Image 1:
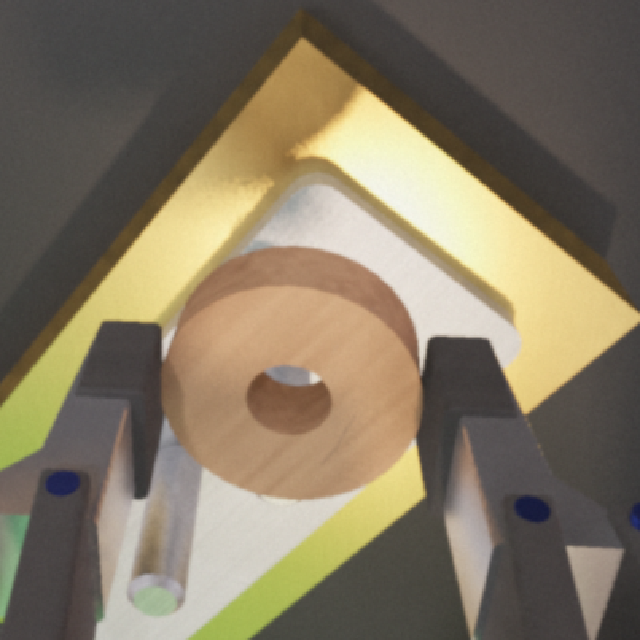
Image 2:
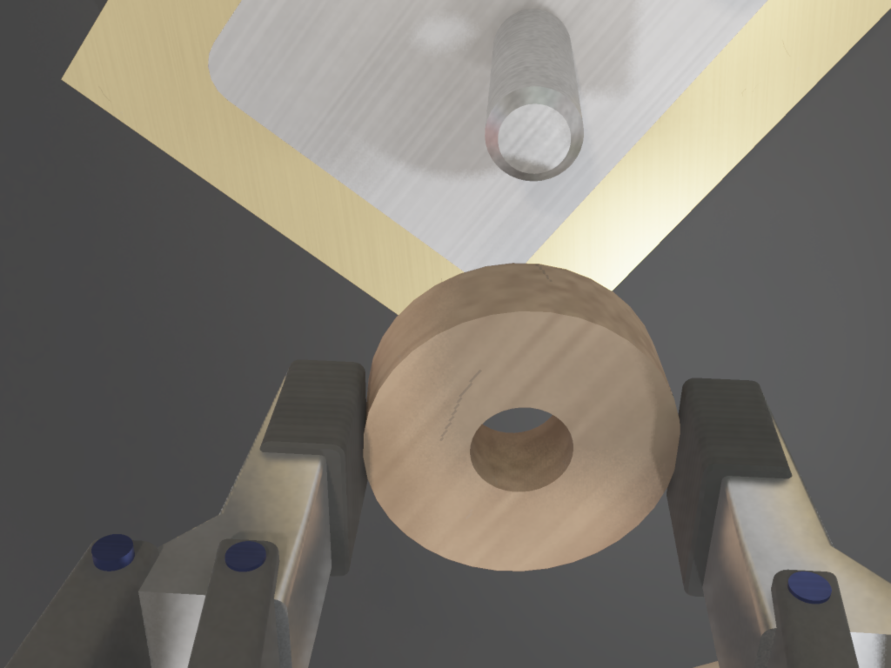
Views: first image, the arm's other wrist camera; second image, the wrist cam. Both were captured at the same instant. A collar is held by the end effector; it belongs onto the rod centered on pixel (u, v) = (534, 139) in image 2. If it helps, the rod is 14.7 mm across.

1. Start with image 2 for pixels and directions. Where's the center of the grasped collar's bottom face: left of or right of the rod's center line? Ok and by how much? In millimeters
Left, 3 mm
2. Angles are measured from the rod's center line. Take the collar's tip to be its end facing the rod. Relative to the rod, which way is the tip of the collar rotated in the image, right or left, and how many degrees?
Left, 5 degrees
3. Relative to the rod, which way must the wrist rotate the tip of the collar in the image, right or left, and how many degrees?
Right, 5 degrees
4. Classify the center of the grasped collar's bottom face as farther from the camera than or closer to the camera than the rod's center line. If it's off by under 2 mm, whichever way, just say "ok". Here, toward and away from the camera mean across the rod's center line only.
Farther
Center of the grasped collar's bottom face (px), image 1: [295, 353]
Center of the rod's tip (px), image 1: [281, 487]
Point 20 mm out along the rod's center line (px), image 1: [280, 553]
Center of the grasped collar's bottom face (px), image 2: [513, 393]
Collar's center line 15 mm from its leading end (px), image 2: [521, 448]
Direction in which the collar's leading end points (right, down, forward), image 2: [-0.02, -0.49, 0.87]
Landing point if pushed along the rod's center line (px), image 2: [514, 371]
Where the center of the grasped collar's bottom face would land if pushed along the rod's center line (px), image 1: [295, 334]
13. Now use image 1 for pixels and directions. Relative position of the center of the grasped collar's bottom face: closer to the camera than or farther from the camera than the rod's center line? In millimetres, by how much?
Closer, 40 mm
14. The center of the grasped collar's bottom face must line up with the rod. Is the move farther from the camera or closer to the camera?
Farther
